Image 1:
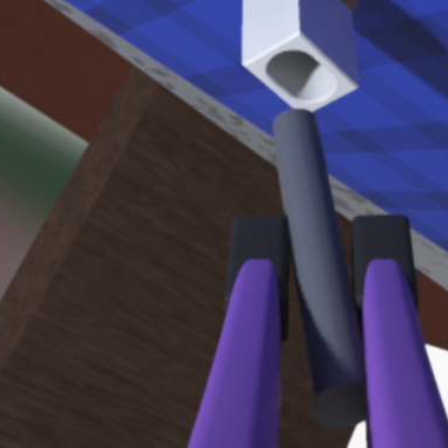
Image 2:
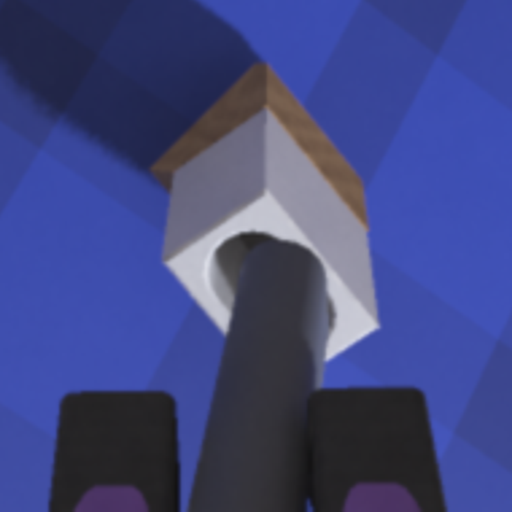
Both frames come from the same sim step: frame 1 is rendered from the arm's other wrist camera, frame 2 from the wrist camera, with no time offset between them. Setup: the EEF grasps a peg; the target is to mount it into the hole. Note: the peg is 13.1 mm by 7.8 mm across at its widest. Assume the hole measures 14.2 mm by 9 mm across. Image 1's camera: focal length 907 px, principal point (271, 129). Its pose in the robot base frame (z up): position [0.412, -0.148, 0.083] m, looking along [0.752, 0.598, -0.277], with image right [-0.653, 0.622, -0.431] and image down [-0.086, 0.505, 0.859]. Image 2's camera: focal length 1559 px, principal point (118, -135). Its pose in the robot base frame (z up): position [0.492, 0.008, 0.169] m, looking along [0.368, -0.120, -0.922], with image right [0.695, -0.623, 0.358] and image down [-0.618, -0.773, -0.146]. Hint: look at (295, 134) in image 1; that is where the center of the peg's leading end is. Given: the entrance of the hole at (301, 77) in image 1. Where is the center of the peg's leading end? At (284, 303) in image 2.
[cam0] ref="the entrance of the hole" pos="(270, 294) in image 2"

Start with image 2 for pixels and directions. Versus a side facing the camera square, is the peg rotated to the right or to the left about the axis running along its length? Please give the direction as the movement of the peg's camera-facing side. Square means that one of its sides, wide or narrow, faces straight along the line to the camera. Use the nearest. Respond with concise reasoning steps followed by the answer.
Across its tip, its midline runs from (241, 301) to (327, 306)
Square to the camera, that would run from (242, 295) to (327, 312)
So it's rolled about 10° to the left
=> Left

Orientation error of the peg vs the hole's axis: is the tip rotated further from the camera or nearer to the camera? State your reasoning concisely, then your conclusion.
If it were straight, the peg would be seen about 29° from end-on
It's seen about 32° from end-on
Its back end leans 32 - 29 = 3° further from the camera, so its tip points nearer to the camera
=> Nearer

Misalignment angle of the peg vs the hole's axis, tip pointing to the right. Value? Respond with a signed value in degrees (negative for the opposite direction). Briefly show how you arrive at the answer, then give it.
Tip at (284, 303)
20 mm back along its center line: (261, 440)
If it were straight, that would be at (286, 430)
The difference has a component of 25.3 px to the left
At about 12.74 px/mm, that's 25.3 / 12.74 = 2.0 mm
Its back end leans asin(2.0 / 20) = 6° that way, so its tip points to the right
=> 6

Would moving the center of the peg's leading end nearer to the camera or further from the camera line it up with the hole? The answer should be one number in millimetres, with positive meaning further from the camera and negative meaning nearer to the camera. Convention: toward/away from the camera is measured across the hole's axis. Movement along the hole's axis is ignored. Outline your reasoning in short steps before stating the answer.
Image 2: tip at (284, 303), hole at (270, 294)
Image 1: tip at (295, 134), hole at (301, 77)
Let g be the gap along the axis, d the offset away from image 2's camera, and s the offset to the right in image 2
s ≈ 1.4 mm
In image 2 it looks 0.7 mm out along the axis: 0.48 g + 0.88 d - 0.01 s = 0.7
In image 1 it looks 10.0 mm out along the axis: 0.72 g - 0.69 d - 0.02 s = 10.0
Solving: g = 9.7 mm, d = -4.5 mm
=> 4.5

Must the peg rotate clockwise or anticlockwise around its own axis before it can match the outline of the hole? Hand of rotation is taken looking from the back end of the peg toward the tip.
Anticlockwise

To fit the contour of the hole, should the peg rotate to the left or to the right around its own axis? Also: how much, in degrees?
Left, 36°
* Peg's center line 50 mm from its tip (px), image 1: (341, 393)
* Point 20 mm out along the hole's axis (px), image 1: (305, 164)
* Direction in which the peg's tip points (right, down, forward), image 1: [-0.11, -0.72, 0.69]
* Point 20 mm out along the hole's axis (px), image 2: (269, 410)
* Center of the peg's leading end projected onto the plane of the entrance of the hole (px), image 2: (283, 253)
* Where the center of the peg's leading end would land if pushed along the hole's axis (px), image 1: (294, 94)
